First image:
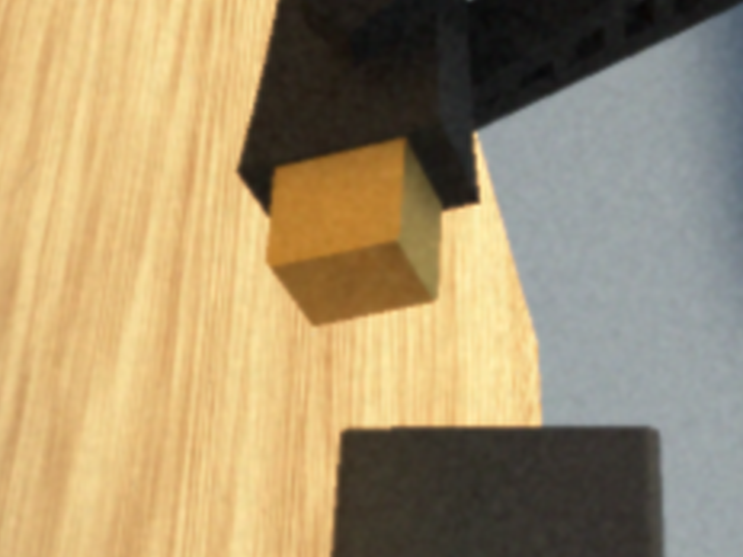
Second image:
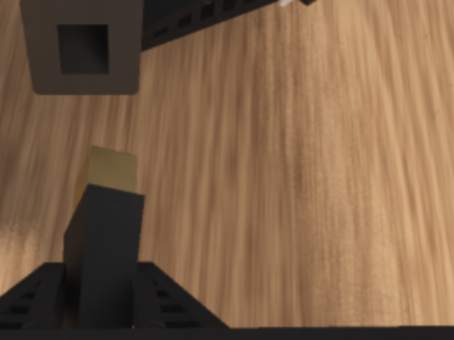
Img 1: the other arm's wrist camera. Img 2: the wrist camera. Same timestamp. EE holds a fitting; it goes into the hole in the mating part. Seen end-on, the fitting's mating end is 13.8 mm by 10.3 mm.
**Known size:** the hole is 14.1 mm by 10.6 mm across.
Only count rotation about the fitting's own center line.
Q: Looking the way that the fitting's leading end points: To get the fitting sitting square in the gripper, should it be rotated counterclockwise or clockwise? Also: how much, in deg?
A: 16° counterclockwise
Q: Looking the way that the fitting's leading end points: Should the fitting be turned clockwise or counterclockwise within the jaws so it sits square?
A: counterclockwise
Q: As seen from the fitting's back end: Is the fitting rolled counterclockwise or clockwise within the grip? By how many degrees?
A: 16° clockwise
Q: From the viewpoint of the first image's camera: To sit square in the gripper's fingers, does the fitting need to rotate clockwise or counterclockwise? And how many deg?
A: 16° clockwise
